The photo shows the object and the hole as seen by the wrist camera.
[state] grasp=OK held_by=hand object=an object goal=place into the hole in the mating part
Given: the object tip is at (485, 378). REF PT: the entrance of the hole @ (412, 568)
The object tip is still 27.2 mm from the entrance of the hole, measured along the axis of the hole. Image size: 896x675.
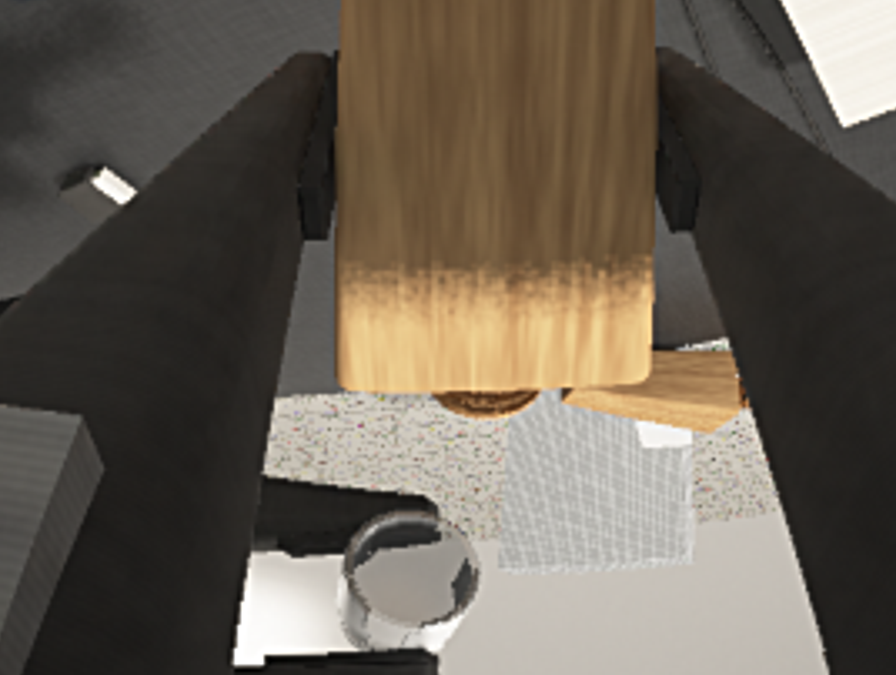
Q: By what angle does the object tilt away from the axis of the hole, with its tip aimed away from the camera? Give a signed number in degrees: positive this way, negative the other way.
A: -8

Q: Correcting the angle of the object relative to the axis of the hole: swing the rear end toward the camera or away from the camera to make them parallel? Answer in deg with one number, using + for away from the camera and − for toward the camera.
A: -8

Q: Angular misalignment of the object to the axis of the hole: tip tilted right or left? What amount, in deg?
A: Right, 13°

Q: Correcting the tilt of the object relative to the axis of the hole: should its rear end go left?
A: No

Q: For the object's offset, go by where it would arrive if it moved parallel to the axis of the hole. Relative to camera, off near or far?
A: Far

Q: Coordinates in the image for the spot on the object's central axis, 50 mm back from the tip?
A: (491, 27)

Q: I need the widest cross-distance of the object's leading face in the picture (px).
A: 110 px

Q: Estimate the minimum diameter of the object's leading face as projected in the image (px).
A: 77 px

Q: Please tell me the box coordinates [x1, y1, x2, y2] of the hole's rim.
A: [352, 515, 471, 622]

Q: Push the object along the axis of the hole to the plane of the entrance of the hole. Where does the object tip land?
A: (452, 467)

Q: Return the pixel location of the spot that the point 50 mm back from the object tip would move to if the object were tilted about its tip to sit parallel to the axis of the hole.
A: (587, 84)
